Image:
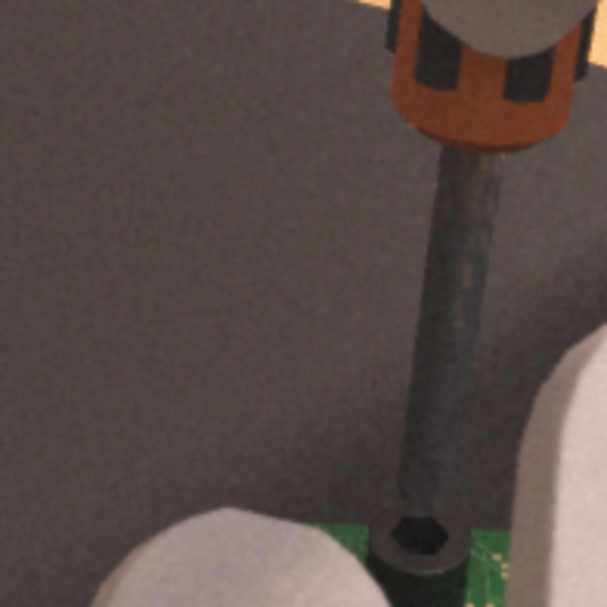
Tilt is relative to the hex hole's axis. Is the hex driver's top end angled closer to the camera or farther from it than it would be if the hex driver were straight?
It's angled farther from the camera.
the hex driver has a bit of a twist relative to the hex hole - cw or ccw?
cw
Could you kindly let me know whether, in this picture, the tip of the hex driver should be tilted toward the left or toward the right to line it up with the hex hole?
The tip should be tilted toward the right.
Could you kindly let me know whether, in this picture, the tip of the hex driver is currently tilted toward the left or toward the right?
The tip is tilted toward the left.
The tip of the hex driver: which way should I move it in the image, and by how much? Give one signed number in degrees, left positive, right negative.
-1.6°
